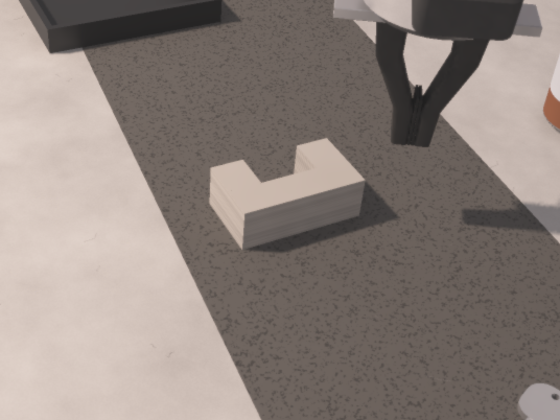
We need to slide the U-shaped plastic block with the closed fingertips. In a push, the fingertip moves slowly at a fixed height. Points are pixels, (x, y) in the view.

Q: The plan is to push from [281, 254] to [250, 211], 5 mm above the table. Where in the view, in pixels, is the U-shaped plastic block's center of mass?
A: [288, 195]

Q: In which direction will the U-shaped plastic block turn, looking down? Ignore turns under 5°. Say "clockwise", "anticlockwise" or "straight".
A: clockwise
